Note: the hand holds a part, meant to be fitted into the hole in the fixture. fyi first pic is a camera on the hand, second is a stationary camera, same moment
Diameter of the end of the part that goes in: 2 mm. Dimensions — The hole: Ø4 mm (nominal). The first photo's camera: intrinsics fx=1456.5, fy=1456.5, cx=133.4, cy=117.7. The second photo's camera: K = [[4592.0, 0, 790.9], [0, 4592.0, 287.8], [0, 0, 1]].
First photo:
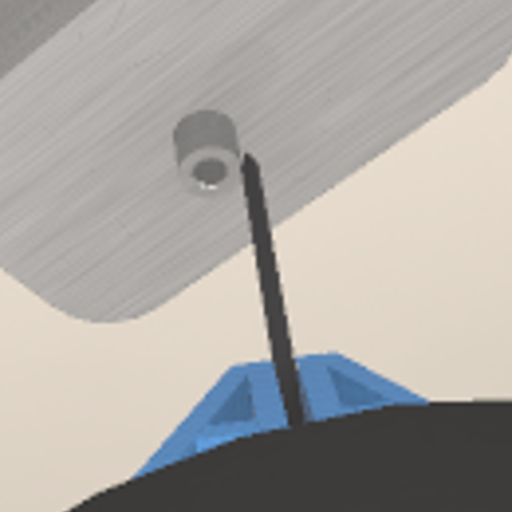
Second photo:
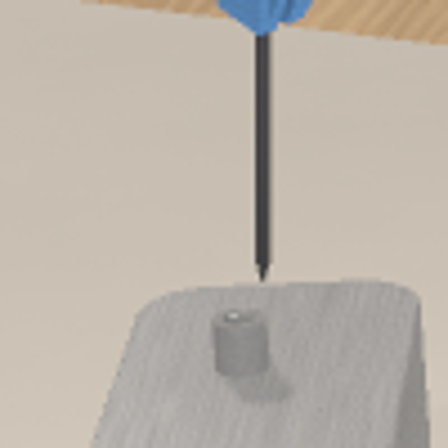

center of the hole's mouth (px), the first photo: [210, 173]
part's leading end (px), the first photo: [247, 152]
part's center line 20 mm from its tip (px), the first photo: [266, 264]
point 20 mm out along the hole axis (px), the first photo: [227, 292]
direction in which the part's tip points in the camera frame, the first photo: [-0.03, -0.52, 0.86]
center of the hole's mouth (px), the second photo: [238, 318]
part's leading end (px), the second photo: [263, 282]
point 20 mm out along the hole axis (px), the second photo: [226, 180]
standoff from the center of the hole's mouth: 8.1 mm
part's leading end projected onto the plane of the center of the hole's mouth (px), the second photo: [268, 339]
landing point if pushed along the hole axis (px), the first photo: [239, 108]

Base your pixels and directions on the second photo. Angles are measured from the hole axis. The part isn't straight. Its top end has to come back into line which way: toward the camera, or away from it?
away

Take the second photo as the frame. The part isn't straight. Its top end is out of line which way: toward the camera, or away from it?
toward

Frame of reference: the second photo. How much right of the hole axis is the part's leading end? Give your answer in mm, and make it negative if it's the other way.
+3.7

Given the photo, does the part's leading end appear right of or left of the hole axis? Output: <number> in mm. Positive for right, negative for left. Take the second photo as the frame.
+3.7

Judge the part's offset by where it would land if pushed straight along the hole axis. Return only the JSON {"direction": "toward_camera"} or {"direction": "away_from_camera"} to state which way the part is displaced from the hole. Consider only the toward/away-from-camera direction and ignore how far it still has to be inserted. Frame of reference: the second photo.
{"direction": "toward_camera"}

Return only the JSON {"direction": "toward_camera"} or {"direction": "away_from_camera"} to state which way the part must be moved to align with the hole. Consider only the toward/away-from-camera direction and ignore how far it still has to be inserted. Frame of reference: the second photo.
{"direction": "away_from_camera"}

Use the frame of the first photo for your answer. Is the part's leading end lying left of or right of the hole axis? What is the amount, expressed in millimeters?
4.4 mm right

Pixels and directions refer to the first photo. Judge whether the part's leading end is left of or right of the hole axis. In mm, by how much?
4.4 mm right
